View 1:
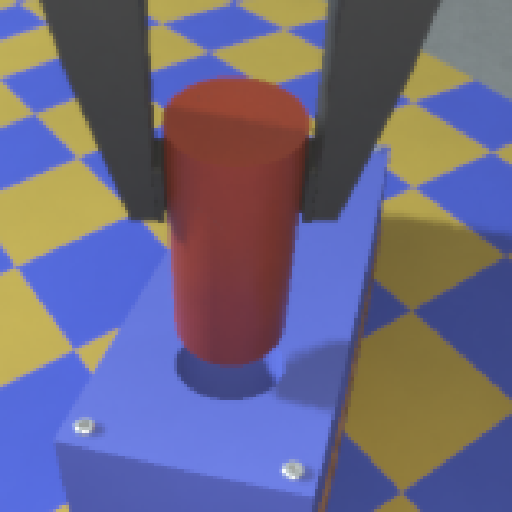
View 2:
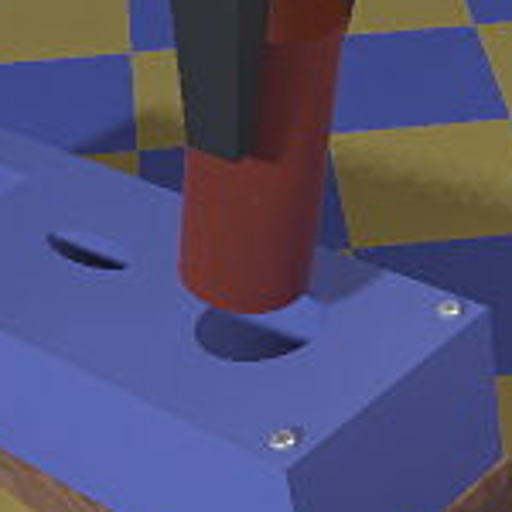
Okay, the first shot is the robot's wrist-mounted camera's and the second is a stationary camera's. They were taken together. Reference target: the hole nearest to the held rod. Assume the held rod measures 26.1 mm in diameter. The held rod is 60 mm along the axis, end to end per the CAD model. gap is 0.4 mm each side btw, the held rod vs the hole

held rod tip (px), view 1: (230, 319)
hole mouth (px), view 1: (229, 362)
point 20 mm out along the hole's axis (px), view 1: (230, 296)
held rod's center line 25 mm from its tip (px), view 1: (232, 248)
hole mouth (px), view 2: (260, 321)
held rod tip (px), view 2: (244, 270)
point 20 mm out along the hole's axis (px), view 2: (244, 237)
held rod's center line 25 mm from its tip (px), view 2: (255, 166)
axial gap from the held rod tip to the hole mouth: 12.2 mm
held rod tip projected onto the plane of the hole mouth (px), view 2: (254, 321)
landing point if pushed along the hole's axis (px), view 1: (229, 359)

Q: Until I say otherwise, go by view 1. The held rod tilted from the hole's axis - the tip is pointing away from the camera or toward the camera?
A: away

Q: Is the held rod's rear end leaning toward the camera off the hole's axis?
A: yes

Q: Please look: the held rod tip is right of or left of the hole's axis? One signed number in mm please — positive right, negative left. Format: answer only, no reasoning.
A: -0.1

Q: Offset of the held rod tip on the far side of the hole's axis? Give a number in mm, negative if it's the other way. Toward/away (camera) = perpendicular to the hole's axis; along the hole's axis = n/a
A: +1.3

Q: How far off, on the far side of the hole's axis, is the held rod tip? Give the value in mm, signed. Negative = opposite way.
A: +1.3

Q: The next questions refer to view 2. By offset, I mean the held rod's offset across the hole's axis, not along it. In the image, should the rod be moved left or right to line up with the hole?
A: Right

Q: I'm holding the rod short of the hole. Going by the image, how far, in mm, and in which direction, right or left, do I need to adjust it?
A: 1.1 mm, right
